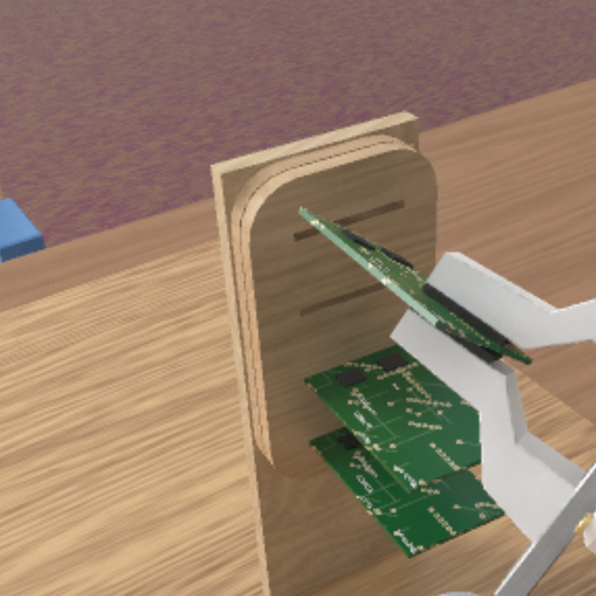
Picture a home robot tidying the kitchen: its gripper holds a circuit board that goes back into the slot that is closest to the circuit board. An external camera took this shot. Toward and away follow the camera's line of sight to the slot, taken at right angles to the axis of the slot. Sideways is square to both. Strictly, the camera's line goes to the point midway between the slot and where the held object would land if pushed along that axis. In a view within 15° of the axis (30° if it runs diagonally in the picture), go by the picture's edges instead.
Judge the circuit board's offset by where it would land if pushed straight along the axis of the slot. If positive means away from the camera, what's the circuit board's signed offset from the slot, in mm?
-5.2 mm

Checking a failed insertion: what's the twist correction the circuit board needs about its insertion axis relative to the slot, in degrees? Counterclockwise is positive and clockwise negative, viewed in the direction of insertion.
38°
